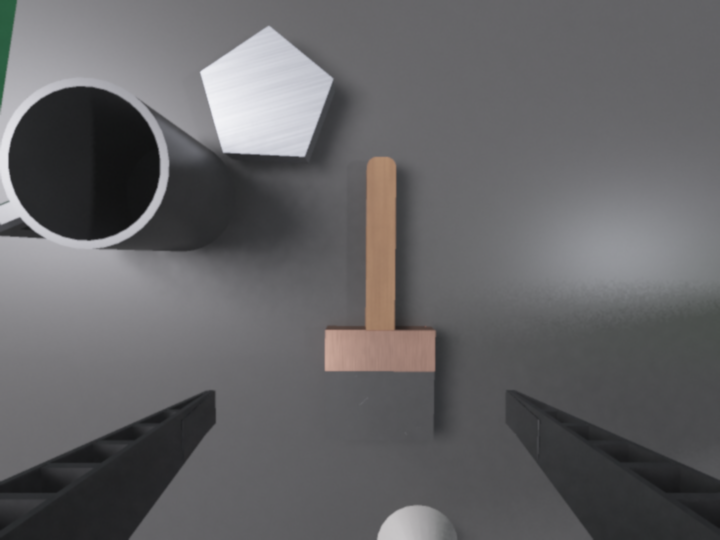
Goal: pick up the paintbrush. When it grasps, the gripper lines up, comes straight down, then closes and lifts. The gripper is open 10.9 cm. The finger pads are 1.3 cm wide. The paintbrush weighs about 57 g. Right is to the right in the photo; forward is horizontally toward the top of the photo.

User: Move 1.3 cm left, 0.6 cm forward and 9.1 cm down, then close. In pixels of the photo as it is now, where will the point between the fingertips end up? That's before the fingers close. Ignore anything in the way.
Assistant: (340, 334)

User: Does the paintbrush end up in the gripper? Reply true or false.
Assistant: false

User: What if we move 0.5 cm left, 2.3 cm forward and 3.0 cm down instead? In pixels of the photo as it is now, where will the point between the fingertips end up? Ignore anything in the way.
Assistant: (349, 329)

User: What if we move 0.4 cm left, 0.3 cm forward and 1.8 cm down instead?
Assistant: (351, 380)

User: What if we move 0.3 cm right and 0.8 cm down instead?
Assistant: (366, 397)

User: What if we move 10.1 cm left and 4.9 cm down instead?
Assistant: (169, 363)

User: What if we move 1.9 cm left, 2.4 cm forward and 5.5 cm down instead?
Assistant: (325, 316)

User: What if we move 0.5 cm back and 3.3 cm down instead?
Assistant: (360, 385)

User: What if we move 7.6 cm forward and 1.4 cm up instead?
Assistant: (359, 195)

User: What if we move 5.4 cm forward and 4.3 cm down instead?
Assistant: (360, 260)
